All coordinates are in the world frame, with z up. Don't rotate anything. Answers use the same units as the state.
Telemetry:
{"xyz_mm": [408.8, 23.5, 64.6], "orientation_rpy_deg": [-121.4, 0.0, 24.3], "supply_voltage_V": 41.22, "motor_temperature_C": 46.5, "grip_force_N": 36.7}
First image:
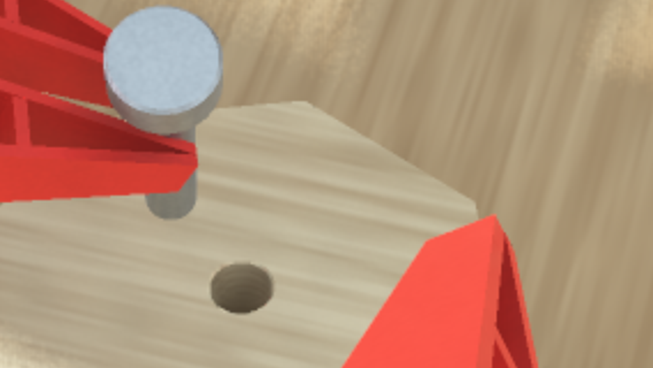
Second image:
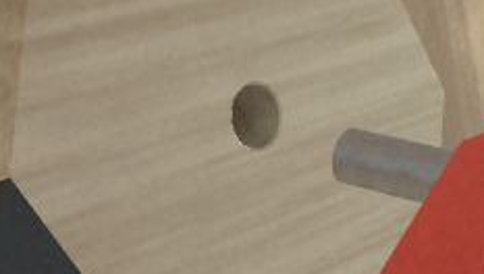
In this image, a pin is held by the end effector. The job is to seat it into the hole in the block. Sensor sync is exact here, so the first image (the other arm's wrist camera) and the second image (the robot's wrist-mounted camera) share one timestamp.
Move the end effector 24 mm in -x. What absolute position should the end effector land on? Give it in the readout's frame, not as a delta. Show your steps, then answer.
Now at [408.8, 23.5, 64.6]
Move by [-24.0, 0.0, 0.0]
x: 408.8 - 24.0 = 384.8
y: 23.5 + 0.0 = 23.5
z: 64.6 + 0.0 = 64.6
Answer: [384.8, 23.5, 64.6]

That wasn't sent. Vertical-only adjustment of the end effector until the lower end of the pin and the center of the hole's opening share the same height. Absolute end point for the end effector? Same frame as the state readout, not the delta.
[408.8, 23.5, 41.1]
